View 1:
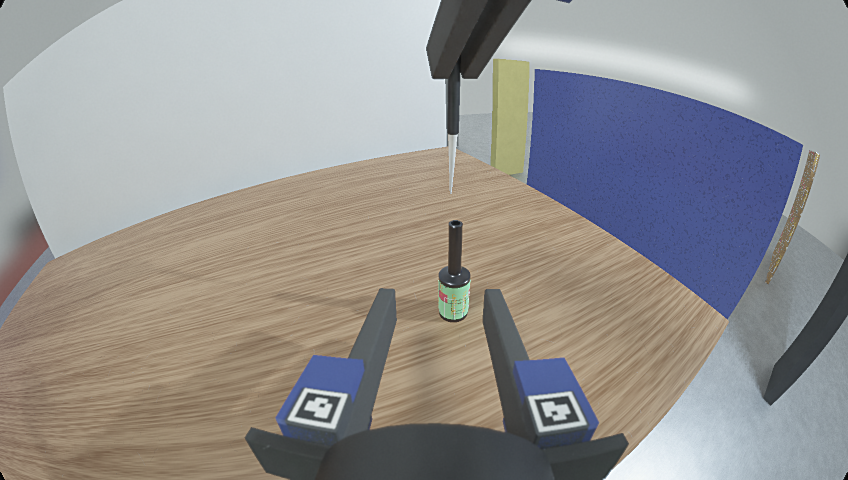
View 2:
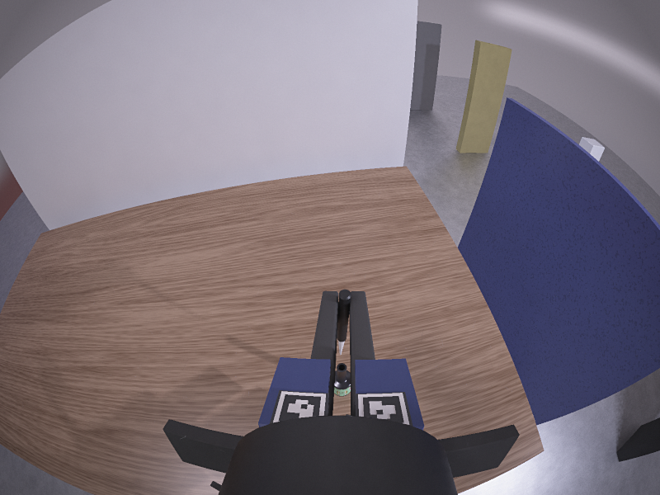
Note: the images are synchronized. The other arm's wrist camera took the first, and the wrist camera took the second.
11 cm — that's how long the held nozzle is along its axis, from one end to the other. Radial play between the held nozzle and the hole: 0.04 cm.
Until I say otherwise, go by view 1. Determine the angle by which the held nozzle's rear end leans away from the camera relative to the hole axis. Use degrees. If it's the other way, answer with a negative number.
-1
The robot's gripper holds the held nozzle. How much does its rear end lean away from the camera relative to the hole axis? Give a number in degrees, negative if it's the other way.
-1
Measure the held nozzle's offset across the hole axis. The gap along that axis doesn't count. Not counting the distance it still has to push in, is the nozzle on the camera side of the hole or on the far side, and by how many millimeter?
On the far side, 6 mm.
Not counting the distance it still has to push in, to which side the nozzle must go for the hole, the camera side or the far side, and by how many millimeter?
To the camera side, 6 mm.
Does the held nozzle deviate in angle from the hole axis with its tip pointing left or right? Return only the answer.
Left
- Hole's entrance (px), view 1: [455, 223]
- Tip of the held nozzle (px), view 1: [450, 193]
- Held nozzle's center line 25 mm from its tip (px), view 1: [451, 157]
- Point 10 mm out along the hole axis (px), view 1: [455, 209]
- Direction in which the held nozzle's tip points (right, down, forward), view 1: [0.01, 0.83, 0.55]
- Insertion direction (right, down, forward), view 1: [0.04, 0.84, 0.54]
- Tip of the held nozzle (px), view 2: [340, 354]
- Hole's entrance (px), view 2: [341, 367]
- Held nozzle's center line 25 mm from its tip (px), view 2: [341, 345]
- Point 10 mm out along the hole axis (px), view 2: [341, 364]
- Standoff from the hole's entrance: 19 mm
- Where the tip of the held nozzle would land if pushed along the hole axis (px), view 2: [340, 360]
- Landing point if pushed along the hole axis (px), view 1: [450, 218]
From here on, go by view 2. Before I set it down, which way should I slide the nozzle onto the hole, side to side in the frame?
Right
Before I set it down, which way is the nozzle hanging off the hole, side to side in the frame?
Left
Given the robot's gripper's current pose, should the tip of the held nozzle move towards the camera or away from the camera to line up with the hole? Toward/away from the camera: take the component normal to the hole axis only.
Towards
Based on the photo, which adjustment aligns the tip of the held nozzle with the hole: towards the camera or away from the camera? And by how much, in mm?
7 mm towards
